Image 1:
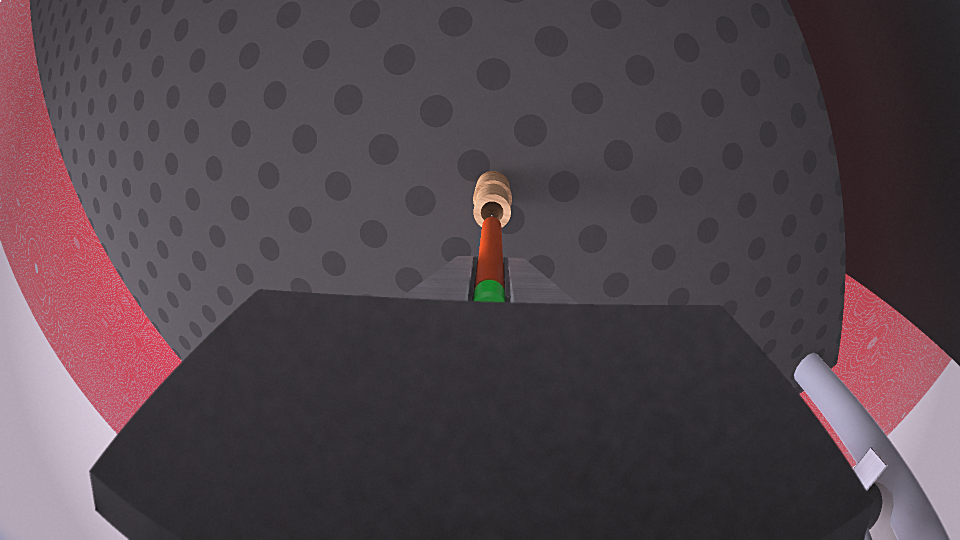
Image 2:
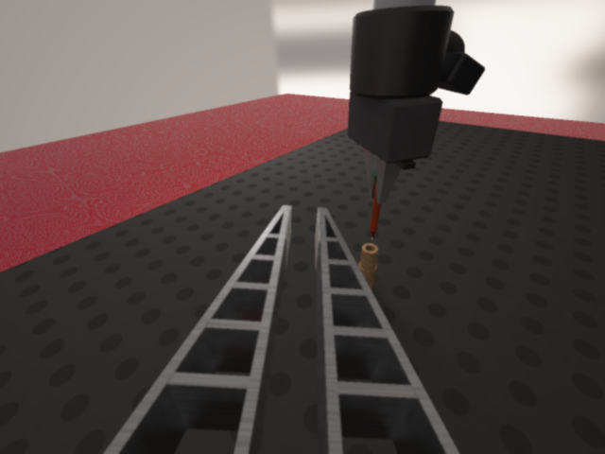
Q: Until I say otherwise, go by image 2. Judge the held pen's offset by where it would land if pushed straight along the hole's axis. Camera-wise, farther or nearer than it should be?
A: Farther

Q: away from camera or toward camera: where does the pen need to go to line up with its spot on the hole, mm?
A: toward camera, 1 mm

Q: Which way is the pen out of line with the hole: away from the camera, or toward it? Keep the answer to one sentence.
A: It is out of line away from the camera.

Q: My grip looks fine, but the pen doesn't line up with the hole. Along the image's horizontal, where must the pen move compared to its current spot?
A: To the left of it.

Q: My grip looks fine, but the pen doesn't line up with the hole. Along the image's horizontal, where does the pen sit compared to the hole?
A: To the right of it.
